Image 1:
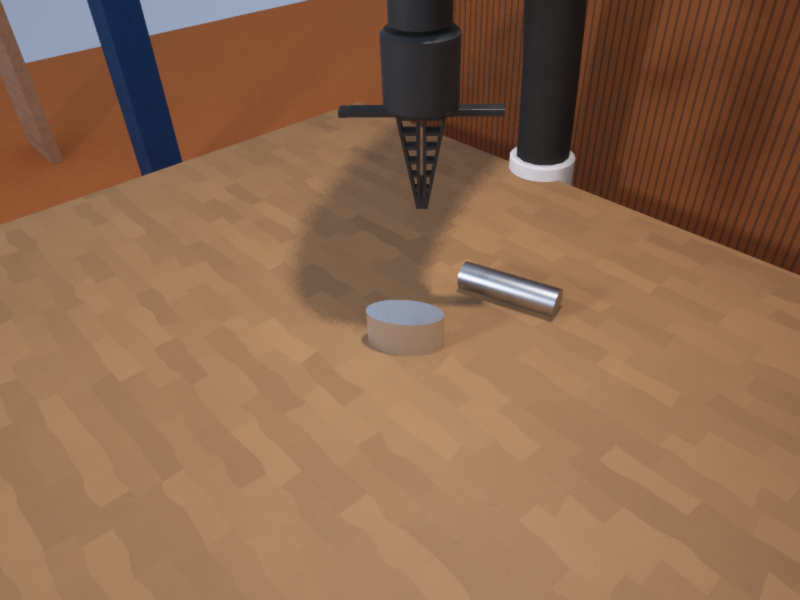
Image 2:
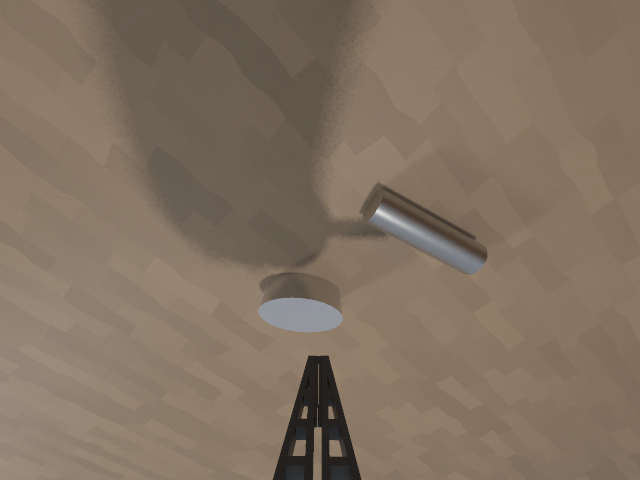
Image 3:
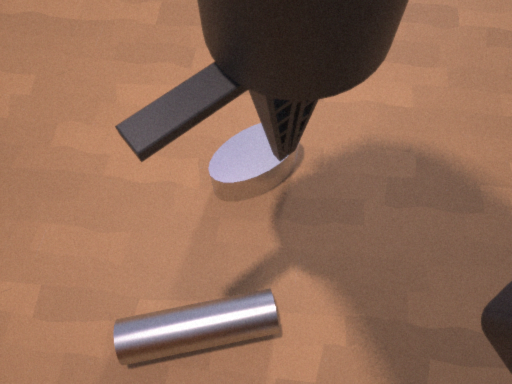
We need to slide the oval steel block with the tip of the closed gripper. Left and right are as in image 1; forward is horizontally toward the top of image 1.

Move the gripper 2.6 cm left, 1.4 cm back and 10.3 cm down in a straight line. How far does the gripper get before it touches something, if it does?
All the way
